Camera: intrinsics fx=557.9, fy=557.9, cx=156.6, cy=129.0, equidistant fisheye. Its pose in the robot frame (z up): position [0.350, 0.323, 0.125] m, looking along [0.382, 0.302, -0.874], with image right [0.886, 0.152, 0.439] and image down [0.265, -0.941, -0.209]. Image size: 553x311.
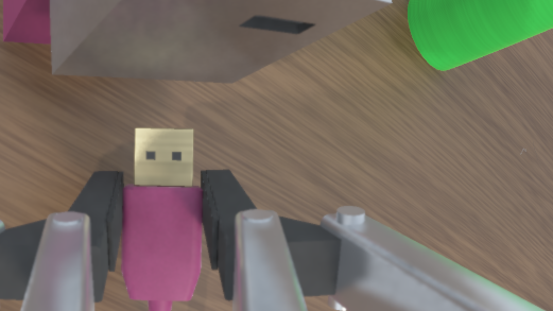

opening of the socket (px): x=278, y=25
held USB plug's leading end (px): x=164, y=128
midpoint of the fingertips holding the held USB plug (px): x=162, y=191
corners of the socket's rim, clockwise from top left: x=237, y=26, x=255, y=14, x=317, y=24, x=298, y=34
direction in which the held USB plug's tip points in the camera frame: [0.02, -1.00, 0.04]
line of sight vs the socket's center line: 70 degrees
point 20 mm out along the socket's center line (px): x=296, y=151
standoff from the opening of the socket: 8 mm
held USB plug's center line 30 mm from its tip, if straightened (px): x=177, y=273
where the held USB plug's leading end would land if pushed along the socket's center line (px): x=160, y=89
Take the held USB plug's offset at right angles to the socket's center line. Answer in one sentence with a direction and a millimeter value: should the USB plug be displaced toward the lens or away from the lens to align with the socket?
It should be displaced 31 mm toward the lens.
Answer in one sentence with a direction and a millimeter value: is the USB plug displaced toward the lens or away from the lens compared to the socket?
It is displaced 31 mm away from the lens.
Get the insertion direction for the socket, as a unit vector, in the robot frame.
[-0.26, 0.96, 0.00]
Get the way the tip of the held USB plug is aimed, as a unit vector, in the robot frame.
[-0.23, 0.96, 0.19]
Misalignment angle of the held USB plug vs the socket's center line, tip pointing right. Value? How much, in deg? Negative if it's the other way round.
+7
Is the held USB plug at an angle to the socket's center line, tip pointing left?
no
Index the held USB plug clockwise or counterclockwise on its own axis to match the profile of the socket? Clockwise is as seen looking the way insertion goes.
clockwise
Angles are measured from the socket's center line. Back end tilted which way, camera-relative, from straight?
Away from the camera.
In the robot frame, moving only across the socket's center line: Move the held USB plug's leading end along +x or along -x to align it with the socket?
+x
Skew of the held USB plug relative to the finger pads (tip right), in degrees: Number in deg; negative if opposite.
+2
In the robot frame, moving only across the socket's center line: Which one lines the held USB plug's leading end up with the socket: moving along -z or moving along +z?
+z
